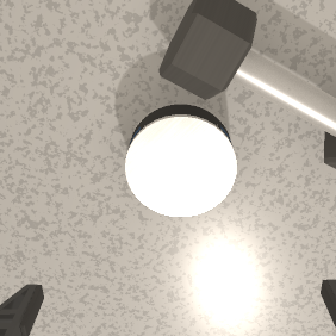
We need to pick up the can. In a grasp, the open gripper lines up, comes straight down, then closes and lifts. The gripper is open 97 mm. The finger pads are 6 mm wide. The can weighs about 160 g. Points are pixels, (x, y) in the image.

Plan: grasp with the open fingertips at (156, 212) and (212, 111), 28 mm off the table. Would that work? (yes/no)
yes
